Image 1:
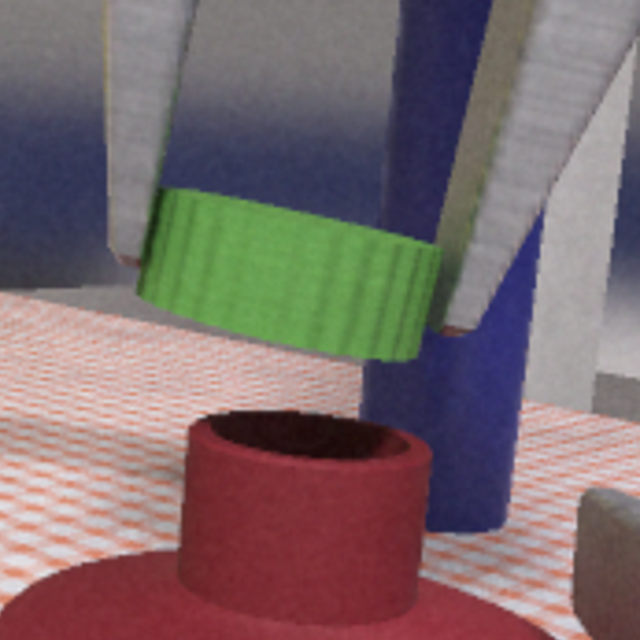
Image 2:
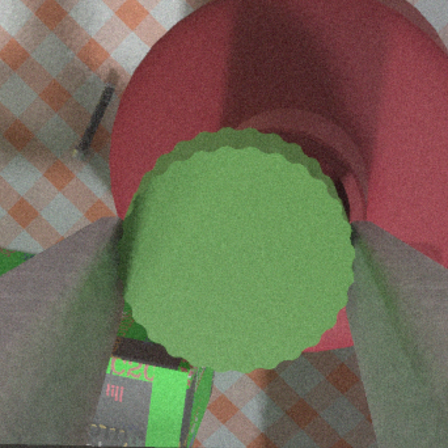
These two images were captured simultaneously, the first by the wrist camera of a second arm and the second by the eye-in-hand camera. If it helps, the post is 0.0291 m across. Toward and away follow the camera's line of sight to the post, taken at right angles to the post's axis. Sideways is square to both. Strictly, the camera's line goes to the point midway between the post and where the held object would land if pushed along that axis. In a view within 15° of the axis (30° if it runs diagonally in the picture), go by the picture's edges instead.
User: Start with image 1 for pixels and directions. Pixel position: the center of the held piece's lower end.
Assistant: (274, 322)
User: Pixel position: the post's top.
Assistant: (309, 435)
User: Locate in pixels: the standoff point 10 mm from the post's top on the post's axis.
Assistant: (316, 352)
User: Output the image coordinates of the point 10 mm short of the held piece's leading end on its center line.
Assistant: (294, 240)
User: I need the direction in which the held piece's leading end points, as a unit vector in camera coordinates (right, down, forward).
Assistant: [-0.21, 0.97, 0.16]
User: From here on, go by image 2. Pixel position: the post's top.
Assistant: (278, 213)
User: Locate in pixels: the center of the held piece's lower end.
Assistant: (236, 234)
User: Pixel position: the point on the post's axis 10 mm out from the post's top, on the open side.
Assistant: (272, 231)
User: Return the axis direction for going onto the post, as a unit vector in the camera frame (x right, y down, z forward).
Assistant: [0.16, -0.19, 0.97]
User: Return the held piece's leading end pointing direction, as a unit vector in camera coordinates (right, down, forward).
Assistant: [0.02, -0.20, 0.98]
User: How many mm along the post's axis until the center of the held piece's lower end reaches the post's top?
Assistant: 13.3 mm
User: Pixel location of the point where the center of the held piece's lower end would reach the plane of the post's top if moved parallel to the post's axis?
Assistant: (247, 210)
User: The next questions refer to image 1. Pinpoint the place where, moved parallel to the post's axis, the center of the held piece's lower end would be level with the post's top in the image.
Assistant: (265, 431)
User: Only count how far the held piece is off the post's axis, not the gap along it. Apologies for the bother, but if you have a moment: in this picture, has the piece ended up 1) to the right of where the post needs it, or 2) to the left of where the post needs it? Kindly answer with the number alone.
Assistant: 2
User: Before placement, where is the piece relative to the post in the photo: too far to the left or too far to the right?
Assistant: It's too far to the left.
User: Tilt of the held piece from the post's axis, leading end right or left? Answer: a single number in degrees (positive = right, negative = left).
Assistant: -8
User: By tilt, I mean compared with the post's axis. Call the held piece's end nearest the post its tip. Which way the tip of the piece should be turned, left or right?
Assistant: It should be turned to the right.
